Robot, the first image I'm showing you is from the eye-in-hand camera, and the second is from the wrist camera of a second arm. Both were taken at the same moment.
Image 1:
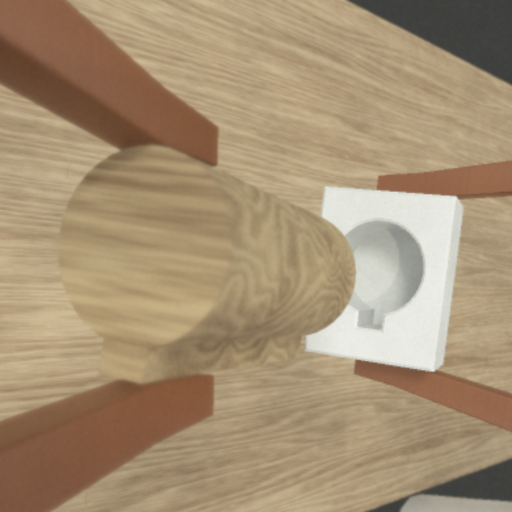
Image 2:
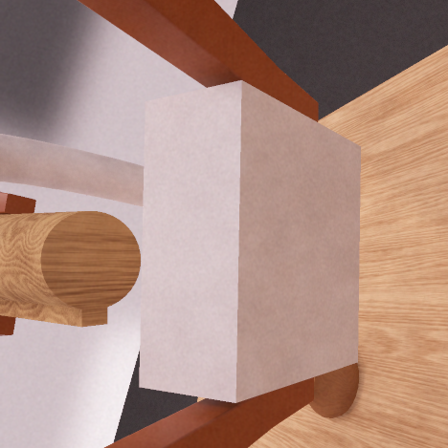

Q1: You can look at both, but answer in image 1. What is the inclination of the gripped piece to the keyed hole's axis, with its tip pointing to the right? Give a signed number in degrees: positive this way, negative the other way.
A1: 1
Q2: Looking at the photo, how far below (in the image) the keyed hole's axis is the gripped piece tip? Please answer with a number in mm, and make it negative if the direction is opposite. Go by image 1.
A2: 4.2
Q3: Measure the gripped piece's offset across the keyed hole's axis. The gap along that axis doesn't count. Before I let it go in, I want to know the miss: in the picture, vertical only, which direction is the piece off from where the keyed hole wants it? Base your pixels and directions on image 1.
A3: Down
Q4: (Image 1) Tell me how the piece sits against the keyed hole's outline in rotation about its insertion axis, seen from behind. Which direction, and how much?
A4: Clockwise, 2 degrees
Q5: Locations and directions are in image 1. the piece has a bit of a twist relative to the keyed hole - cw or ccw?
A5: cw
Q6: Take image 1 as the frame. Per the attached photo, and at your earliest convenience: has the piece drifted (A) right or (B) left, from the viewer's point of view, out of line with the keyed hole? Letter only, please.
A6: B
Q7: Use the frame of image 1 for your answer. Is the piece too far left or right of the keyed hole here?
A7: left
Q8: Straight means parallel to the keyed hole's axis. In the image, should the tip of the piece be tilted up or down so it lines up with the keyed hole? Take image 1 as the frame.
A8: up
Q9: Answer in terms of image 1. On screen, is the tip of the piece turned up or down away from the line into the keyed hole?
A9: down
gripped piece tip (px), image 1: (296, 274)
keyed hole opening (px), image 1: (376, 267)
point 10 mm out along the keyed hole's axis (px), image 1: (369, 266)
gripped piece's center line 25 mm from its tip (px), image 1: (254, 266)
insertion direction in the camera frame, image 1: [0.32, -0.01, 0.95]
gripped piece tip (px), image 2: (95, 260)
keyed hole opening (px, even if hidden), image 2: (223, 238)
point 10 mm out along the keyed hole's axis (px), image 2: (194, 239)
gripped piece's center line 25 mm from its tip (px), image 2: (51, 258)
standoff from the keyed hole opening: 60.2 mm
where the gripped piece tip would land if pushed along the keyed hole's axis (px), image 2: (241, 259)
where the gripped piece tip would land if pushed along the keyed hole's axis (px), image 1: (356, 280)
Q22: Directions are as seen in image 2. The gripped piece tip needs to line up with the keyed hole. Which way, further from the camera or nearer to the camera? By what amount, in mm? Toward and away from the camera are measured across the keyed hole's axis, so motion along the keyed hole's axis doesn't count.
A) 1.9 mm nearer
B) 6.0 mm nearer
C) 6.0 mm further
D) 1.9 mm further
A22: B
